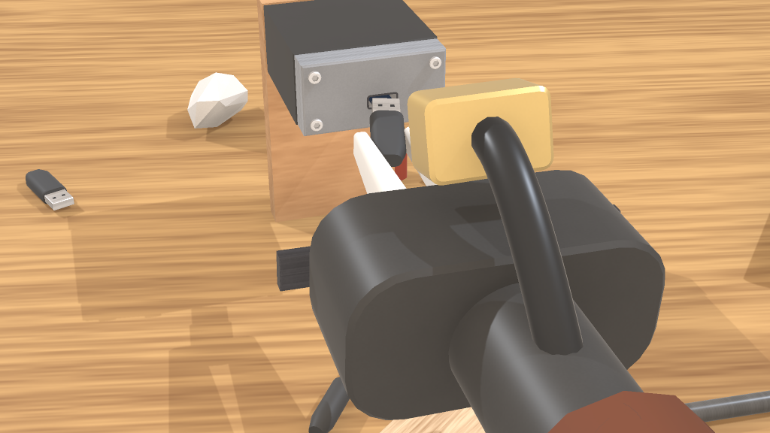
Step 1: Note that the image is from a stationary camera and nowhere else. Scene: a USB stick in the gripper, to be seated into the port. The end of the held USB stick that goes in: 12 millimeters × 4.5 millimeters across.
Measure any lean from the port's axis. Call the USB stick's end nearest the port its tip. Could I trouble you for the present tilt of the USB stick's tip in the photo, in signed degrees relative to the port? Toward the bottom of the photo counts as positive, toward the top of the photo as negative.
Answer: -10.4°
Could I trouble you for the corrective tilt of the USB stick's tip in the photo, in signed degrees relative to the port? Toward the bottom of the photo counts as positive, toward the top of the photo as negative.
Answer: +10.4°
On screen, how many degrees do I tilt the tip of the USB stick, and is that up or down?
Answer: 10.4°, down
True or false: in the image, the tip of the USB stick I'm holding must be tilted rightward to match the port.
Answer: False
